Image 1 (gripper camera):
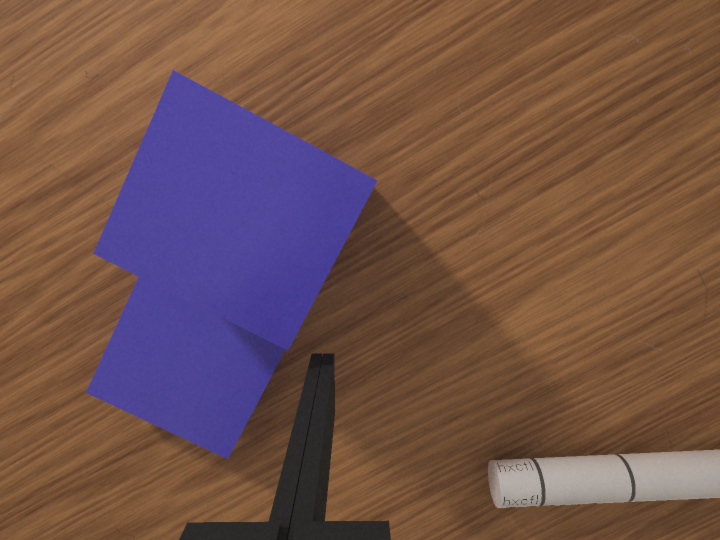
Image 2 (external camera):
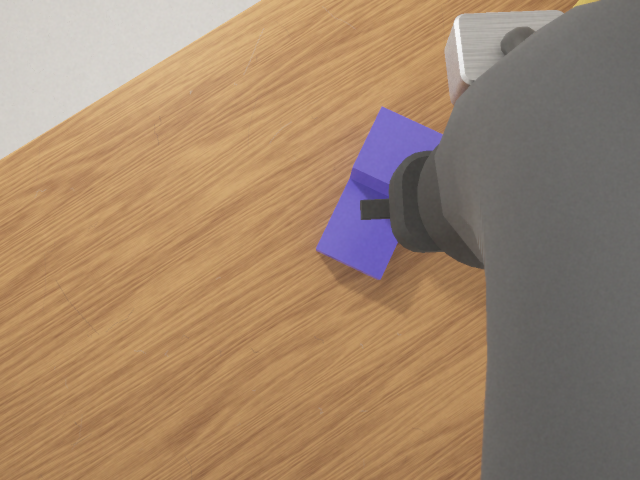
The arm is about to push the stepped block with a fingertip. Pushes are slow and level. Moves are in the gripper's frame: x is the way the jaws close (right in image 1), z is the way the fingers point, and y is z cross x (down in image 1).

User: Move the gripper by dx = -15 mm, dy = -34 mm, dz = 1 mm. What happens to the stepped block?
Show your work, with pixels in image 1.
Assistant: The push goes from (323, 381) to (265, 264).
In image 1, it goes mostly up.
The center of mass is at (239, 254). Projected to the push's height, it's at (224, 262).
The push's line passes right of the center of mass.
Pushing up, right of the center of mass, turns it counterclockwise.
Answer: It slides, and turns counterclockwise by about 20° (seen from above).

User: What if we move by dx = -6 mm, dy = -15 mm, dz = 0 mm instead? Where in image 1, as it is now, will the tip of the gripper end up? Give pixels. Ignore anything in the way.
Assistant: (300, 331)
